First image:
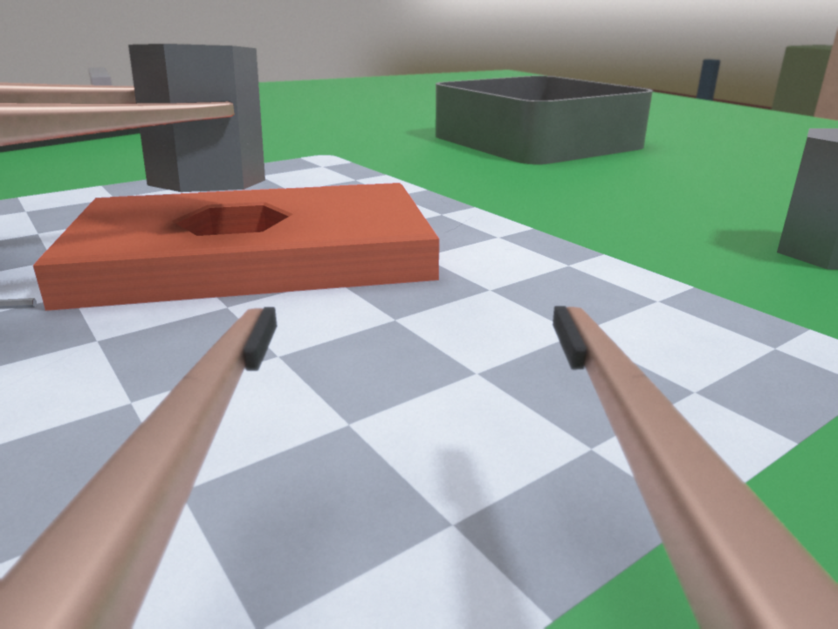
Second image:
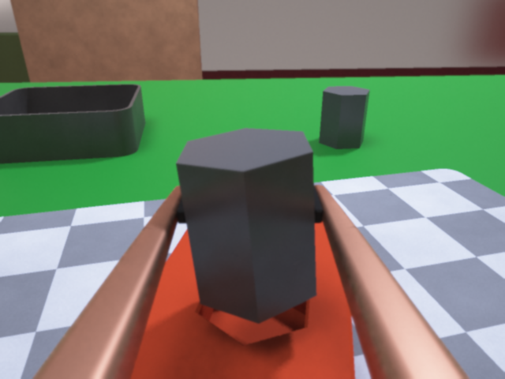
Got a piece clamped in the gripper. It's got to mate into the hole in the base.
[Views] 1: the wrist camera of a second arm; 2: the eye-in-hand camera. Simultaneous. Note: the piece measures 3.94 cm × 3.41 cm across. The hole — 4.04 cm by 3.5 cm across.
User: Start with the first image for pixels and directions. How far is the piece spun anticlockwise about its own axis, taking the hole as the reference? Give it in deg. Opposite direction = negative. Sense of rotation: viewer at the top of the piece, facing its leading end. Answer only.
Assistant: 11
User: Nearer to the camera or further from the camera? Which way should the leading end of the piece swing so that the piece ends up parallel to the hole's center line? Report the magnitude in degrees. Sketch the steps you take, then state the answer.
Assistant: If it were straight, the piece would be seen about 76° from end-on
It's seen about 81° from end-on
Its top leans 81 - 76 = 5° further from the camera, so its leading end points nearer to the camera
=> 5 deg further
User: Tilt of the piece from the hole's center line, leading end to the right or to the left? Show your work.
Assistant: Leading end at [208, 182]
30 mm back along its center line: [198, 91]
If it were straight, that would be at [194, 92]
The difference has a component of 4.1 px to the right
At about 3.19 px/mm, that's 4.1 / 3.19 = 1.3 mm
Its top leans asin(1.3 / 30) = 2° that way, so its leading end points to the left
=> left
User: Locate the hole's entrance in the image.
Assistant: [233, 217]
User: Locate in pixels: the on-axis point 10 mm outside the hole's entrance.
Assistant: [229, 190]
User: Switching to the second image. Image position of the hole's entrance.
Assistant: [255, 297]
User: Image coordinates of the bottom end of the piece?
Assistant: [257, 279]
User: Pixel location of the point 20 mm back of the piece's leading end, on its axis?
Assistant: [252, 223]
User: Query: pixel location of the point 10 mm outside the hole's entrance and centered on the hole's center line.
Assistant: [255, 274]
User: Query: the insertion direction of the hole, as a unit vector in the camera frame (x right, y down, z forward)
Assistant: [0.00, 0.90, 0.44]
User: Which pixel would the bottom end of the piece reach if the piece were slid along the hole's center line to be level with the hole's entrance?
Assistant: [257, 311]
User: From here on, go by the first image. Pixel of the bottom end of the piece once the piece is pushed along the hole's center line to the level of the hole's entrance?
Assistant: [213, 220]
